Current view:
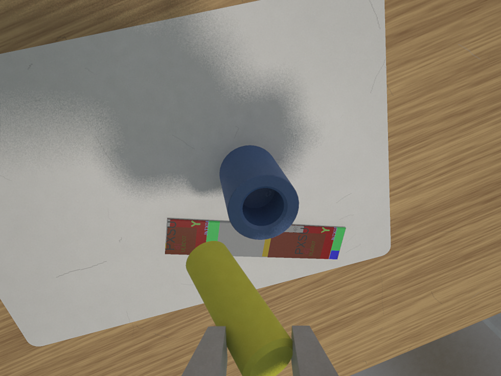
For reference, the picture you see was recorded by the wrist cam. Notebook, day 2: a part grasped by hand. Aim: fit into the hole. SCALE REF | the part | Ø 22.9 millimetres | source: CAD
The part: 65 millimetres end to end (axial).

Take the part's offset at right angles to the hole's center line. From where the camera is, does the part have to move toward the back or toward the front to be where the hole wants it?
front
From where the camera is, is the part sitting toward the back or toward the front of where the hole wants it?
back
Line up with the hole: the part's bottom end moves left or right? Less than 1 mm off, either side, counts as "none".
Right
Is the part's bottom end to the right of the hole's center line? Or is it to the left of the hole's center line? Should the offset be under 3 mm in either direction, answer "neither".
Left
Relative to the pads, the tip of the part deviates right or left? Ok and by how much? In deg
Left, 29 deg
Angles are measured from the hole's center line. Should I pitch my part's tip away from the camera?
Yes.
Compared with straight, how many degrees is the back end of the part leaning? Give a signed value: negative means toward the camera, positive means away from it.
+12°
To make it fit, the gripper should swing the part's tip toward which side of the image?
Right
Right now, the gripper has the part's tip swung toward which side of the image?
Left
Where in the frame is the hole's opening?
[264, 208]
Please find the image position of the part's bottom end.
[205, 256]
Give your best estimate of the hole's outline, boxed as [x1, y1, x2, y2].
[242, 189, 284, 227]
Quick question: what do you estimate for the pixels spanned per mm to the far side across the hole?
1.6
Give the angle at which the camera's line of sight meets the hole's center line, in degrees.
29 deg
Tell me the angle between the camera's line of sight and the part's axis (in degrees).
47 deg
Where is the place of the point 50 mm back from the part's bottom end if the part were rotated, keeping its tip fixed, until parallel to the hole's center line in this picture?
[211, 330]
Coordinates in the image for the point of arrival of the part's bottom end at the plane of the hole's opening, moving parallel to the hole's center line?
[204, 239]
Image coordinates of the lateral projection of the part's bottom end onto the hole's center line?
[270, 223]
